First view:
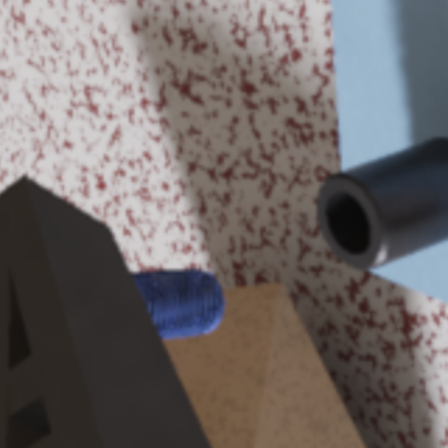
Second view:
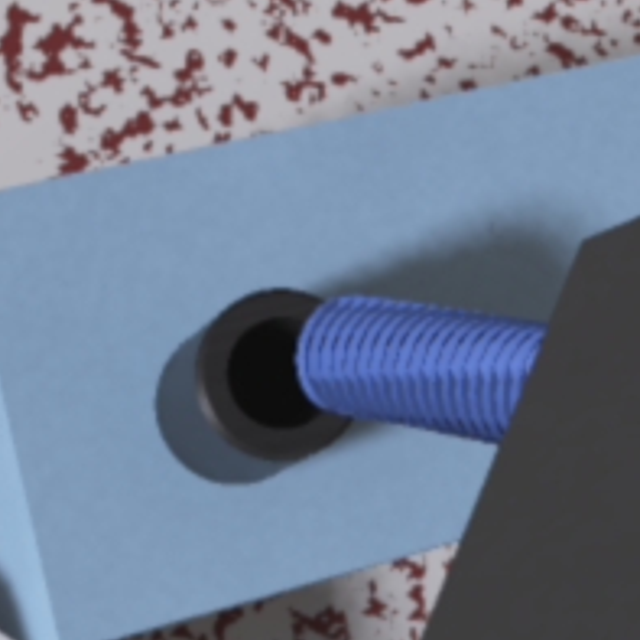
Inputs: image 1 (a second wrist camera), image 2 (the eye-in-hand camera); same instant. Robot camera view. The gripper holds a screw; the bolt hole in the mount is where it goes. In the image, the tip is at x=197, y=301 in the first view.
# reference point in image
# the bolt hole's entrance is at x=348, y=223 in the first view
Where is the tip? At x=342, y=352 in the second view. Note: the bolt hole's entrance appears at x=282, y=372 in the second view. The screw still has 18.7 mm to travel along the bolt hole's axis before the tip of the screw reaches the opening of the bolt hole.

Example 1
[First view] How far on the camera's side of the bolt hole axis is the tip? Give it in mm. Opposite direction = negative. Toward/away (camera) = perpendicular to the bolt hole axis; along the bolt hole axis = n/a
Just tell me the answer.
0.5
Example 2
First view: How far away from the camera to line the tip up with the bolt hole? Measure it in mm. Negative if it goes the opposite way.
0.5
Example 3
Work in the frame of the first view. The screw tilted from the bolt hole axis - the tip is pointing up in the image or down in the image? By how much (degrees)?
8° down
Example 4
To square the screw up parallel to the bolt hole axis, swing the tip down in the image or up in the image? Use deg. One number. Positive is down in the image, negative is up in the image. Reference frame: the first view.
-8
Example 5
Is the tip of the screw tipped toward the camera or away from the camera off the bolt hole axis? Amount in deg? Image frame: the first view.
28° away
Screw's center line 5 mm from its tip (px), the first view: x=166, y=303
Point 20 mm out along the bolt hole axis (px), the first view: x=176, y=287
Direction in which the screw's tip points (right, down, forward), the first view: [0.66, 0.07, 0.75]
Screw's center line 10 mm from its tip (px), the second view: x=475, y=375
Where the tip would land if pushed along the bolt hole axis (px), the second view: x=265, y=401
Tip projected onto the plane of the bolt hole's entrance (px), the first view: x=358, y=240
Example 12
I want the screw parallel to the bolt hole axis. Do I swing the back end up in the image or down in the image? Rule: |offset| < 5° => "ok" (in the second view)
Up
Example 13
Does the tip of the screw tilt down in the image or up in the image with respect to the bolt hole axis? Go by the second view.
Up
